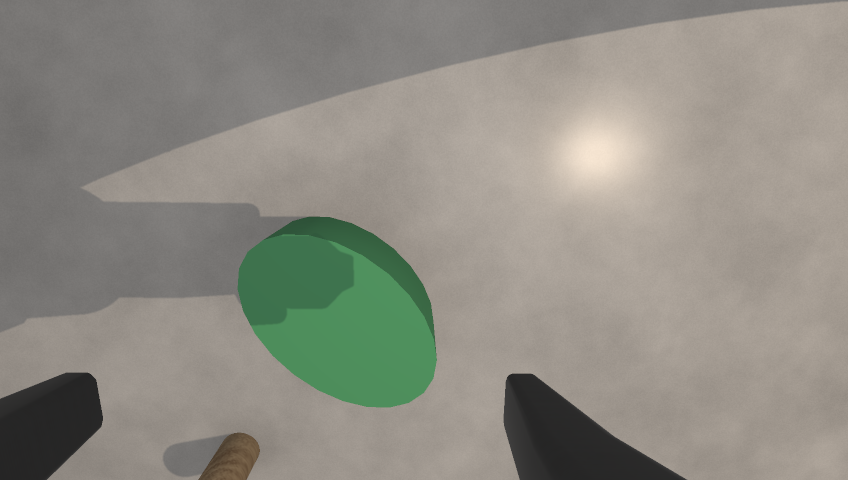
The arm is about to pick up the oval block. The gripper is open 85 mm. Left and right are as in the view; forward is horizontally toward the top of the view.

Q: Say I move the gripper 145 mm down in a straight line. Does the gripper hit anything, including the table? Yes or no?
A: Yes
